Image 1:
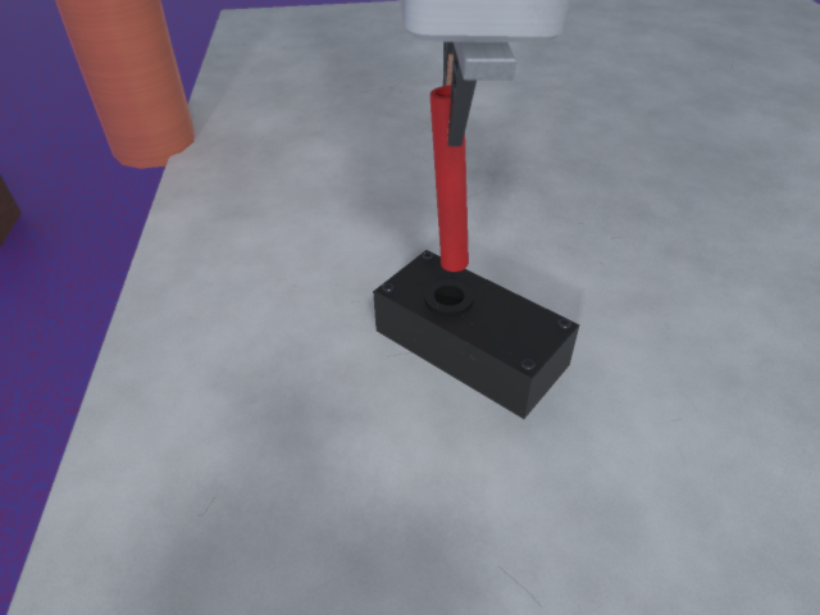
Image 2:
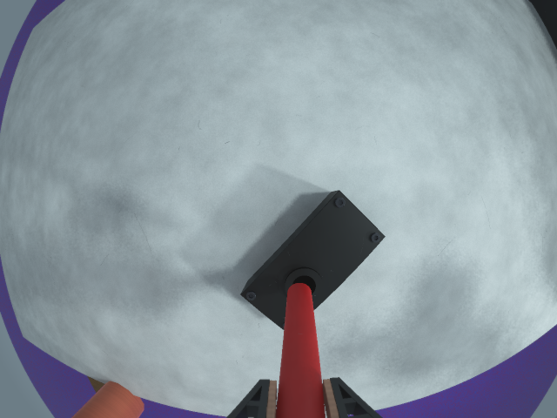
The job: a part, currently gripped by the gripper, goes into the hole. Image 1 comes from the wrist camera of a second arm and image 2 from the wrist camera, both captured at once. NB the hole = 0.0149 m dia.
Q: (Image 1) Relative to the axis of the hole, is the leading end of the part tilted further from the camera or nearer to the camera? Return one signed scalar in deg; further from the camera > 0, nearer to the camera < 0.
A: -1

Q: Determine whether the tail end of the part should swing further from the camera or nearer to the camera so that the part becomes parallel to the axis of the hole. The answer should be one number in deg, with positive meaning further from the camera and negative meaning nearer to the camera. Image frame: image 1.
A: -1

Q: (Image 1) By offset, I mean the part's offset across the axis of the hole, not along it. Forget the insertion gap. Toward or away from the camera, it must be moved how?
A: Toward the camera

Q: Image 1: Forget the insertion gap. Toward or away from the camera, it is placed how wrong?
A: Too far away from the camera

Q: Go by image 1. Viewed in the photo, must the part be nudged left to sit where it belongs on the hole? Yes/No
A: Yes

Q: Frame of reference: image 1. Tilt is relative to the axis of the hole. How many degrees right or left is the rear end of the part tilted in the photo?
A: 4° left.
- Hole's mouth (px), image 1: (449, 295)
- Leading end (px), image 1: (454, 262)
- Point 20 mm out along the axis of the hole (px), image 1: (450, 263)
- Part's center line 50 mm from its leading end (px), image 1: (450, 169)
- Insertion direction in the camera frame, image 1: [0.02, 0.73, 0.69]
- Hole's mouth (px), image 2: (304, 286)
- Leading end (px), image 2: (299, 293)
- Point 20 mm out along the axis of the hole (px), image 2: (305, 299)
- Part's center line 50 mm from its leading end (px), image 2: (300, 353)
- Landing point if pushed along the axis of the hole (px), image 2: (298, 282)
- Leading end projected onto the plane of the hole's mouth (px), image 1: (453, 290)

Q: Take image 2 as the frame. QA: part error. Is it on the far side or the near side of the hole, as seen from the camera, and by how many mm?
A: Near side, 3.1 mm

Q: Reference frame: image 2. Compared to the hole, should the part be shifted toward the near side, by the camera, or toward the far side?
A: Toward the far side, 3.1 mm.
